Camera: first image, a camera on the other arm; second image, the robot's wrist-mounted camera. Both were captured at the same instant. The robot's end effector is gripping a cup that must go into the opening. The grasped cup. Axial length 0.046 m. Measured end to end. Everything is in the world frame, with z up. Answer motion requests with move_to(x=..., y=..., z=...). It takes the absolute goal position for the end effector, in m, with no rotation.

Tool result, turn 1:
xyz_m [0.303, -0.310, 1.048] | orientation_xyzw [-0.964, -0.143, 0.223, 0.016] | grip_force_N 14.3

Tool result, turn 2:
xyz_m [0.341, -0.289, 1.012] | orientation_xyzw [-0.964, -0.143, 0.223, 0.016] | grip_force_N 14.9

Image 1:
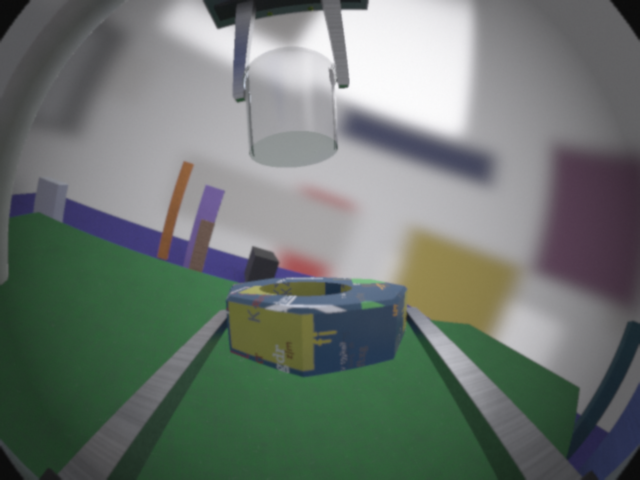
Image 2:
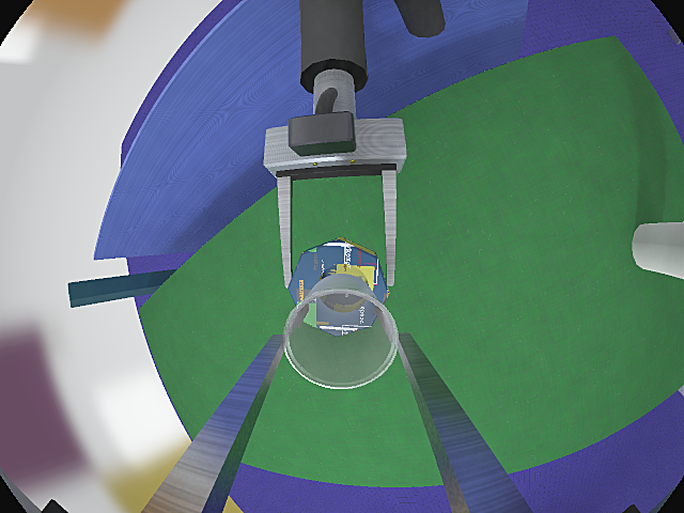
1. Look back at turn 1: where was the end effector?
[0.303, -0.310, 1.048]
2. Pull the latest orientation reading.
[-0.964, -0.143, 0.223, 0.016]
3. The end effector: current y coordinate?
-0.289
